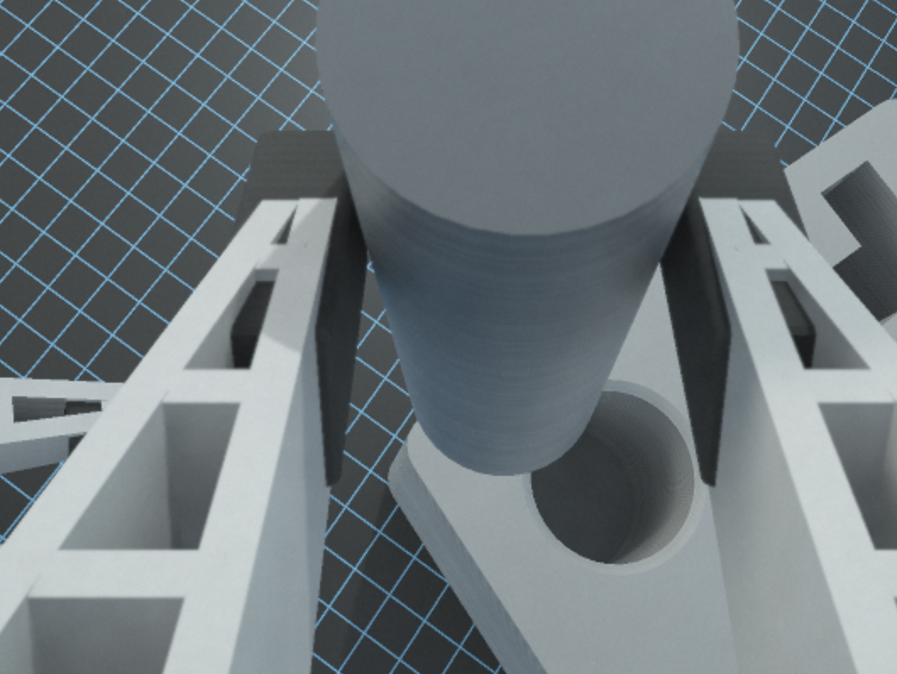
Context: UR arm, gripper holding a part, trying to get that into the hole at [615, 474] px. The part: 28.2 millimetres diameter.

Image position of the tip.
(503,378)
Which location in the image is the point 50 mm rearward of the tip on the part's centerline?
(508,297)
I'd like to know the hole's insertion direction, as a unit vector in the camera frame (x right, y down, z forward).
[-0.13, 0.37, 0.92]
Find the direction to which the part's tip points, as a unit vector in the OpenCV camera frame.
[0.00, 0.39, 0.92]
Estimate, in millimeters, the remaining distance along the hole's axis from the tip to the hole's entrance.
Can't tell exactly from nearly end-on: probably 52 to 81 mm. A side view would settle it.
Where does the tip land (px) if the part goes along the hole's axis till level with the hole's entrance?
(452,441)
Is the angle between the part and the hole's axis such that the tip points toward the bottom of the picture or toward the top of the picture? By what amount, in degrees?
Down, 1°
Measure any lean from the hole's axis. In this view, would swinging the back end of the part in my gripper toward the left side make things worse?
Yes
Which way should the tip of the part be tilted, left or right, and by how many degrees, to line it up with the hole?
Left, 7 degrees
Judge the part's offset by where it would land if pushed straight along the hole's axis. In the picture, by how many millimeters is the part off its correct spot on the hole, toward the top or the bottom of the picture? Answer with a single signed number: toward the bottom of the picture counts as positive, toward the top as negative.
-6 mm
